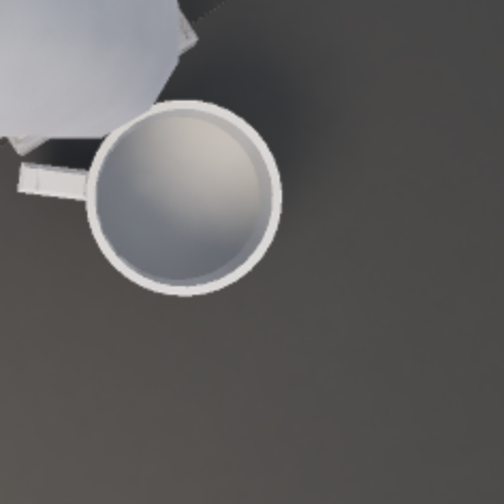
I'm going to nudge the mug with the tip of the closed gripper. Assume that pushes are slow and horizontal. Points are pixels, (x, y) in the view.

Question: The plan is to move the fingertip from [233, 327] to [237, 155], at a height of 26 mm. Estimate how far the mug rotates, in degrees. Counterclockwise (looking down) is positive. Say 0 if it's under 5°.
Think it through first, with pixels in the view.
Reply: In the view, it goes mostly up.
The center of mass is at [166, 196].
The push's line passes right of the center of mass.
Pushing up, right of the center of mass, turns it counterclockwise.
Answer: 49
